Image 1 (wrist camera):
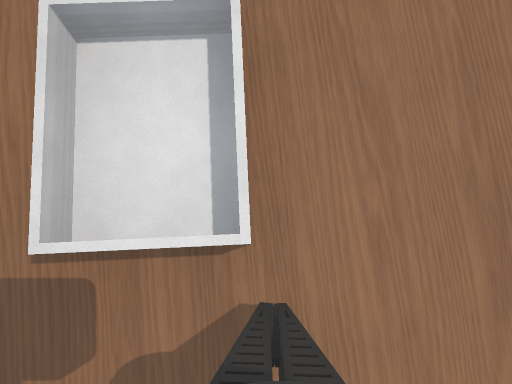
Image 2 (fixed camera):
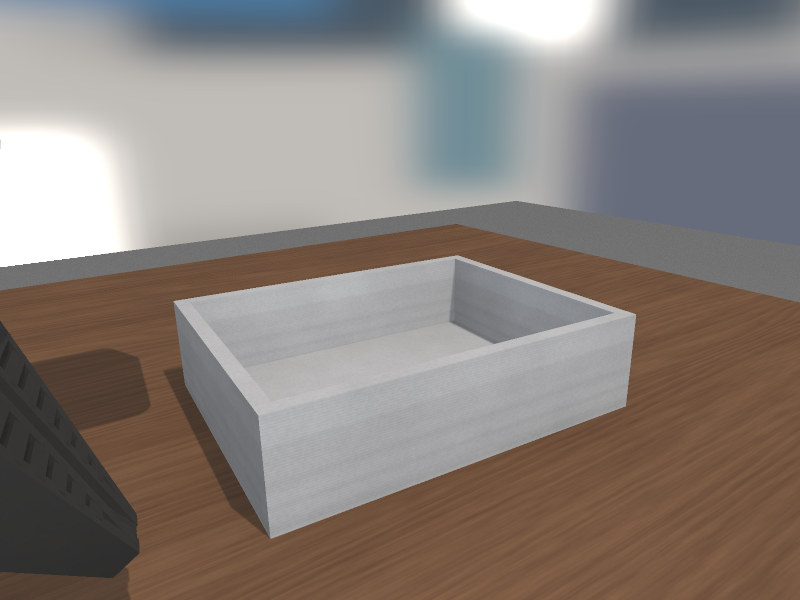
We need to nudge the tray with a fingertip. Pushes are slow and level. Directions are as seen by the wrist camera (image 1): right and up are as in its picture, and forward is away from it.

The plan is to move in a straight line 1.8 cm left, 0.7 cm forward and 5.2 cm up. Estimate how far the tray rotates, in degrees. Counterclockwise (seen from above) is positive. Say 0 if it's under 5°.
9

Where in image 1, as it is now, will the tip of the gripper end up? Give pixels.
(229, 179)

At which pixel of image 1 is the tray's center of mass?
(152, 128)
